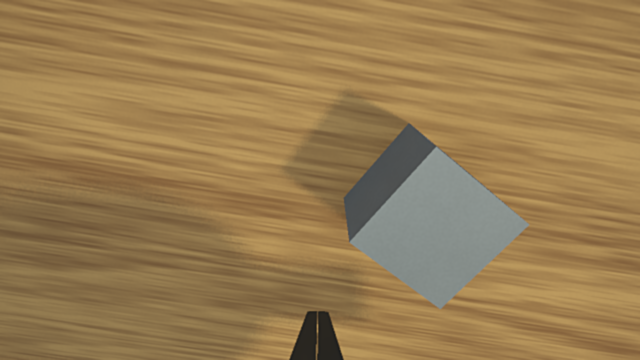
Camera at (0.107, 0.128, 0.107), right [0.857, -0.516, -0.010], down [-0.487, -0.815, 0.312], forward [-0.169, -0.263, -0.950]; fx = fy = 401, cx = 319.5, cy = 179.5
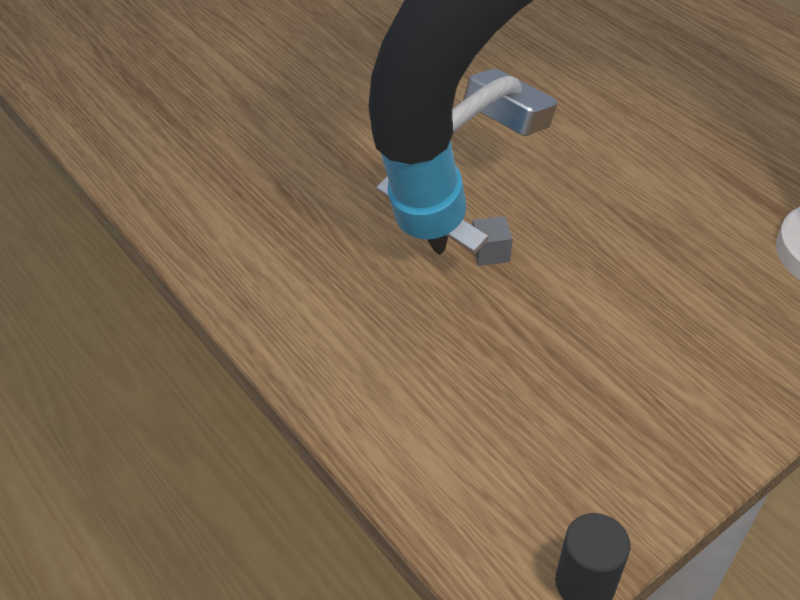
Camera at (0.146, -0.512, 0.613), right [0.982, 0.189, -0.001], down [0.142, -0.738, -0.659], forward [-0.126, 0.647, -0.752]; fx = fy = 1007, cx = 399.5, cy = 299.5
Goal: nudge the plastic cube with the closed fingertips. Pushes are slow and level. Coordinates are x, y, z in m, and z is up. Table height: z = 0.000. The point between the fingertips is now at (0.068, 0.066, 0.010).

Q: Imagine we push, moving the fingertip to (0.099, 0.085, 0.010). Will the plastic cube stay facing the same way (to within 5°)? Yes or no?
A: No
